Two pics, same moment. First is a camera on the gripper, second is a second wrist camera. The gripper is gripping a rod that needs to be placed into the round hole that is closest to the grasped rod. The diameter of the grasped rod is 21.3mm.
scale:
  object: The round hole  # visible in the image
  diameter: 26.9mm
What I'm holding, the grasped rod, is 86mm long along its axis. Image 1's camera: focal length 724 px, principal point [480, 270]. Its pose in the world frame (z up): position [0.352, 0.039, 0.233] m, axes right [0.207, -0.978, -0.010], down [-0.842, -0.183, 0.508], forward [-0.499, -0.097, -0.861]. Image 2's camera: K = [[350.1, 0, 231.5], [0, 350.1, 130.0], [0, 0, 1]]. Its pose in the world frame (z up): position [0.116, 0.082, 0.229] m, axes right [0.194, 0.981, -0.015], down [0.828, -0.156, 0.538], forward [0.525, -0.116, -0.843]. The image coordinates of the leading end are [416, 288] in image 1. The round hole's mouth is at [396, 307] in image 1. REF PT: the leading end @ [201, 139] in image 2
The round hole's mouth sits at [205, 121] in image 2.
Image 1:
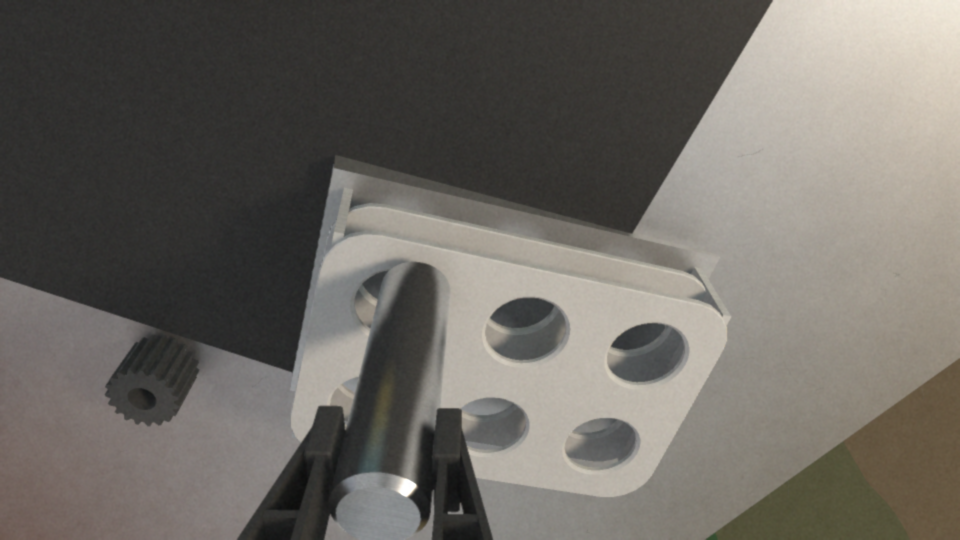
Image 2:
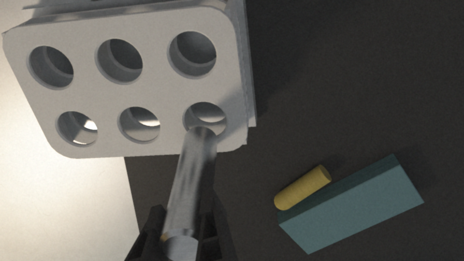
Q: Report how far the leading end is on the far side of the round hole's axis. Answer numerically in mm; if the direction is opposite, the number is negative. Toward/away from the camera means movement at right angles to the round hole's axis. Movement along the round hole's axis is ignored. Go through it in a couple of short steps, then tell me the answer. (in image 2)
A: Image 2: leading end at [201, 139], round hole at [205, 121]
Image 1: leading end at [416, 288], round hole at [396, 307]
Let g be the gap along the axis, d the offset away from image 2's camera, and s the offset to the right in image 2
s ≈ 0.7 mm
In image 2 it looks 11.3 mm out along the axis: 0.54 g + 0.84 d = 11.3
In image 1 it looks -6.4 mm out along the axis: 0.57 g - 0.69 d - 0.45 s = -6.4
Solving: g = 3.2 mm, d = 11.4 mm
Final answer: 11.4
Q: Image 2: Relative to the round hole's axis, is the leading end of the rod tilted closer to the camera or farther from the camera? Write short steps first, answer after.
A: If it were straight, the rod would be seen about 36° from end-on
It's seen about 33° from end-on
Its rear end leans 36 - 33 = 3° closer to the camera, so its leading end points farther from the camera
Final answer: Farther
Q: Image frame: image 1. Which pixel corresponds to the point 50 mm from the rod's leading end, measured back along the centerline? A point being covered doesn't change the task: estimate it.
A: [398, 398]
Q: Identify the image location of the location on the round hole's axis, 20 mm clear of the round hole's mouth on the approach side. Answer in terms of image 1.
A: [394, 346]
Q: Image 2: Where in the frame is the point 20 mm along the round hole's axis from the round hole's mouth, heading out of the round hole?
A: [199, 139]
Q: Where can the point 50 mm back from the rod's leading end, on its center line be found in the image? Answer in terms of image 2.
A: [192, 192]
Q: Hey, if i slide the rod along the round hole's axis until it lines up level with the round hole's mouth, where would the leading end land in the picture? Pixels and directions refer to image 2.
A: [202, 136]
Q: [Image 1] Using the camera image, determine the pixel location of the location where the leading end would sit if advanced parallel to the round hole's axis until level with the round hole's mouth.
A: [416, 282]
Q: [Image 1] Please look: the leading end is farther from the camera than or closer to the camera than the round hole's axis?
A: Closer
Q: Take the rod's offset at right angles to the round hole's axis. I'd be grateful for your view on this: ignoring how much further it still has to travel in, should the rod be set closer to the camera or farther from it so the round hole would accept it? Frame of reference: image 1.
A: farther
